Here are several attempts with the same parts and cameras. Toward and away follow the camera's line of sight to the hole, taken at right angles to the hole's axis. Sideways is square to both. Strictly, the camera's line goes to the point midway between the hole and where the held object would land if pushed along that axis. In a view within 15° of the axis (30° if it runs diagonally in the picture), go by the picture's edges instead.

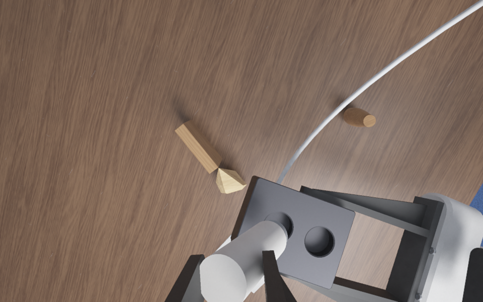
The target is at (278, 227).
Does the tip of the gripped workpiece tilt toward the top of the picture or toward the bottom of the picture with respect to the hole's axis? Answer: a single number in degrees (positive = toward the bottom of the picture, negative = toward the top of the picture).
-2
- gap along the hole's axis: 14.9 mm

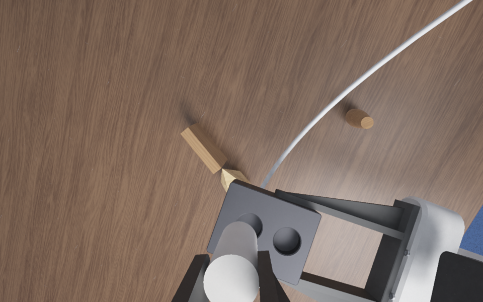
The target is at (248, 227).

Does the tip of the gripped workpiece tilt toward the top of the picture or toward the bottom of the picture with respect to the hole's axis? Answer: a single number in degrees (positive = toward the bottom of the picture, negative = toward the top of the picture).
0

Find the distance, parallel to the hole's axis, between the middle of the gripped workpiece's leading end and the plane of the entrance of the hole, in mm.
Hard to tell from nearly end-on: probably 14 to 35 mm. A look from the side would help.

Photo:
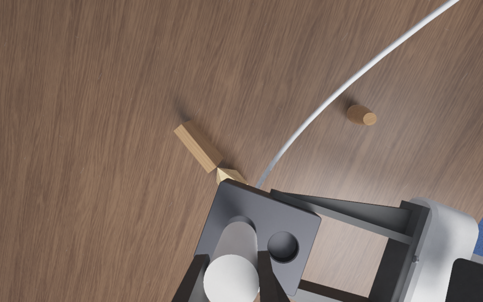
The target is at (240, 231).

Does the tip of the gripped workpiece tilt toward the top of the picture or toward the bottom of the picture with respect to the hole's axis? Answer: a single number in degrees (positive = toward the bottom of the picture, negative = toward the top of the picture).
0

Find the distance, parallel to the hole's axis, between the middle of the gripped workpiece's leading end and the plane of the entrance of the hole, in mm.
Hard to tell from nearly end-on: probably 0 to 15 mm. A look from the side would help.

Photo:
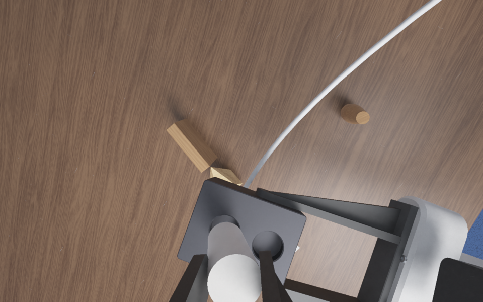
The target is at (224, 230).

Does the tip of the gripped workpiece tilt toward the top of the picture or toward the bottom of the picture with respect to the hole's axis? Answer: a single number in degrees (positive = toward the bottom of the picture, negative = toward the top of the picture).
0

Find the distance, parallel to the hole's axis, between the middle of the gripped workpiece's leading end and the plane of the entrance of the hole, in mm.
Hard to tell from nearly end-on: probably 0 to 13 mm. A look from the side would help.

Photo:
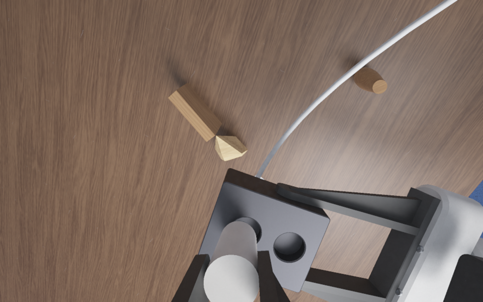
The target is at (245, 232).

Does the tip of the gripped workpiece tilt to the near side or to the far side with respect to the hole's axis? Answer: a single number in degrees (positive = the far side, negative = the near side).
11
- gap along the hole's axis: 3.0 mm

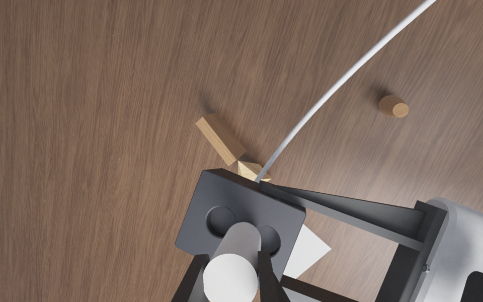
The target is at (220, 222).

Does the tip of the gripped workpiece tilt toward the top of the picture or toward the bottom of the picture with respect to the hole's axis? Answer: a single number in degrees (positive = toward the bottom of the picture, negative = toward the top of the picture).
1
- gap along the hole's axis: 1.1 mm

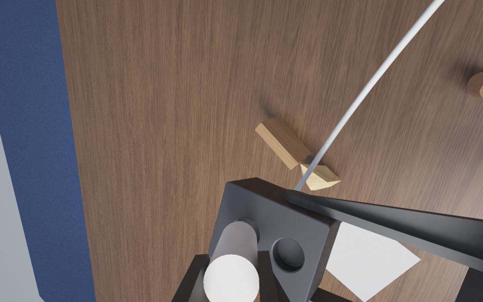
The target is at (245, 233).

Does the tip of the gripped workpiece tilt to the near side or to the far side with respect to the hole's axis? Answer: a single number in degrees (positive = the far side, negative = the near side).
26
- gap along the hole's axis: 5.9 mm

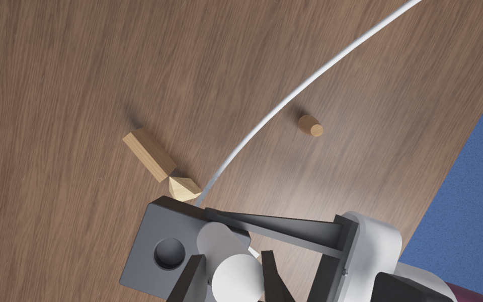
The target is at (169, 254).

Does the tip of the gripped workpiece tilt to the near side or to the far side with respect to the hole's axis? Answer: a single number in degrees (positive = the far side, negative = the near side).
4
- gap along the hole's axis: 8.8 mm
